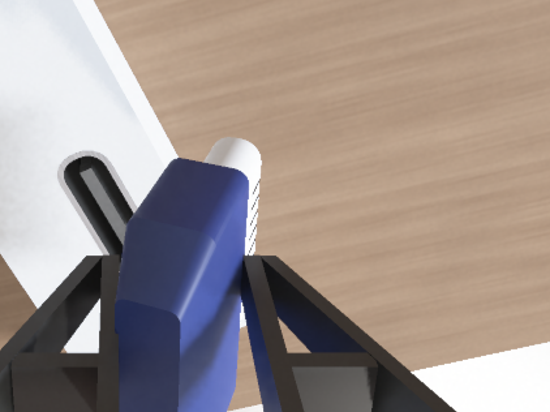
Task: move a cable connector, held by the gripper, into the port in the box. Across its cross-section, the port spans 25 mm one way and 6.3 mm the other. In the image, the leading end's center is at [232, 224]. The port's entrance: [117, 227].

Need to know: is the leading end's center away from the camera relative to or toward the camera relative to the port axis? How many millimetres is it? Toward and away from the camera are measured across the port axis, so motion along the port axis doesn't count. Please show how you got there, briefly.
Leading end at [232, 224], port at [117, 227]
Gap along the axis ≈ 12.7 mm
Pushed straight in, it lands at [221, 173]
Its miss has a component of 44.5 px toward the camera
Scale that way ≈ 6.11 px/mm
Offset = 44.5 / 6.11 = 7.3 mm
=> toward, 7.3 mm
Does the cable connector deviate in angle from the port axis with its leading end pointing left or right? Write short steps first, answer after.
Leading end at [232, 224]
20 mm back along its center line: [180, 328]
If it were straight, that would be at [257, 333]
The difference has a component of 75.0 px left
At about 9.77 px/mm, that's 75.0 / 9.77 = 7.7 mm
Its back end leans asin(7.7 / 20) = 23° that way, so its leading end points right
=> right
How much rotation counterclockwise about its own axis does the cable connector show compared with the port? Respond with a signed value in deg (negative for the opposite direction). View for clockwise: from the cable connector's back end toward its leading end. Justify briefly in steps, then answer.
Across its leading end, its midline runs from [209, 219] to [256, 229]
Matched to the port, that would run from [211, 228] to [254, 220]
So it's rolled about 27° clockwise
=> -27
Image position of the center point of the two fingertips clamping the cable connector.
[180, 274]
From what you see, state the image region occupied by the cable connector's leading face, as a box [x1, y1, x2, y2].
[206, 136, 261, 304]
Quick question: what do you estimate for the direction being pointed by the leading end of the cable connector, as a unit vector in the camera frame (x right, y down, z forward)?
[0.39, -0.40, 0.83]
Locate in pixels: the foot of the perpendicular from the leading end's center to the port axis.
[117, 283]
